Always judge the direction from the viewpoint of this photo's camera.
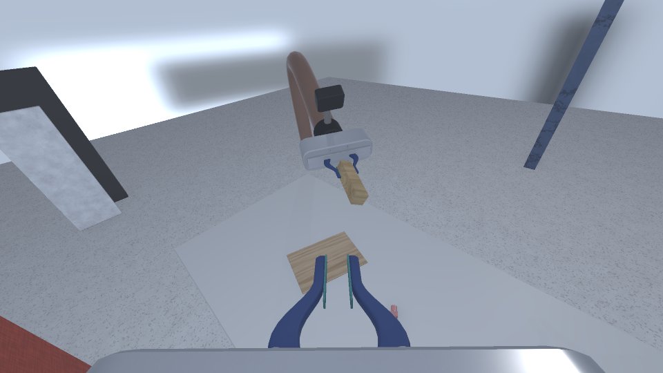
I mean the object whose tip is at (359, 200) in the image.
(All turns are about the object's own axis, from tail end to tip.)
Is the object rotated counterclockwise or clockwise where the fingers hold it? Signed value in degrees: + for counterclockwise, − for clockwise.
-27

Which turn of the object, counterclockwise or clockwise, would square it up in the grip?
Counterclockwise
